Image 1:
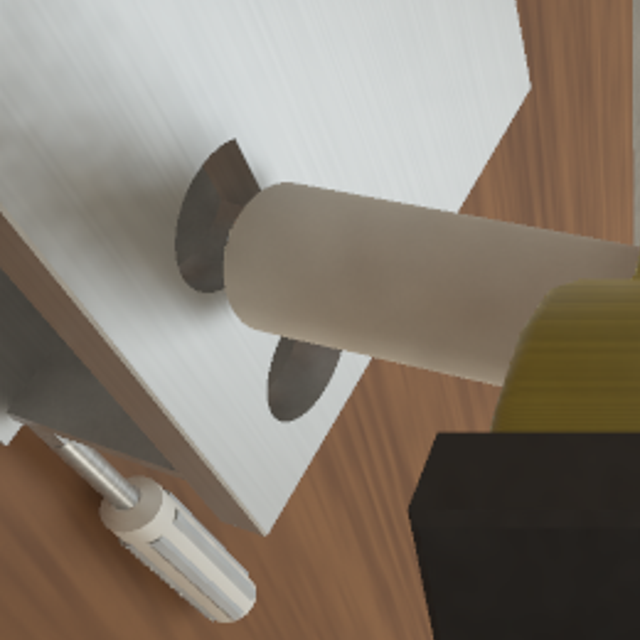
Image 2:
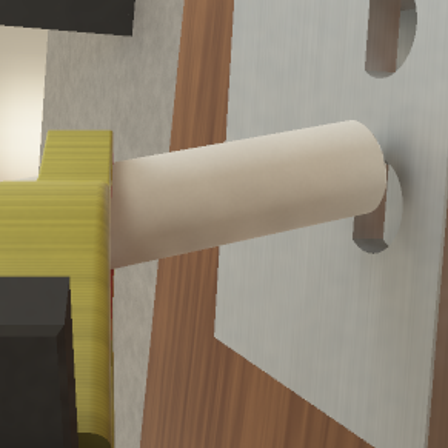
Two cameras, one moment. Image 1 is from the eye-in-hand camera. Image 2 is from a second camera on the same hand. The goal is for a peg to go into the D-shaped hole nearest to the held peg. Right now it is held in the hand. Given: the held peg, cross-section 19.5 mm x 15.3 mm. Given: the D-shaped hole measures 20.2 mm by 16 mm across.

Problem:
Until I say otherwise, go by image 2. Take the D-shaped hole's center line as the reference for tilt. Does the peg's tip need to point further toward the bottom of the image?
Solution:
Yes
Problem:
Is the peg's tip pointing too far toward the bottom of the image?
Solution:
No
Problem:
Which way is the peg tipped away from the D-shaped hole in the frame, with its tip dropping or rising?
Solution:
rising
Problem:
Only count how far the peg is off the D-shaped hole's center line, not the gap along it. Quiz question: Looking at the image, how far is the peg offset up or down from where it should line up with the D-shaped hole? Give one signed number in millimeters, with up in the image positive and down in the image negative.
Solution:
+8 mm
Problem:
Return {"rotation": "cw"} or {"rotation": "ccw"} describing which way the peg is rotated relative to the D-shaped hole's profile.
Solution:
{"rotation": "cw"}
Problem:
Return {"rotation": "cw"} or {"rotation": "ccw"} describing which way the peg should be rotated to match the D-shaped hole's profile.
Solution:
{"rotation": "ccw"}
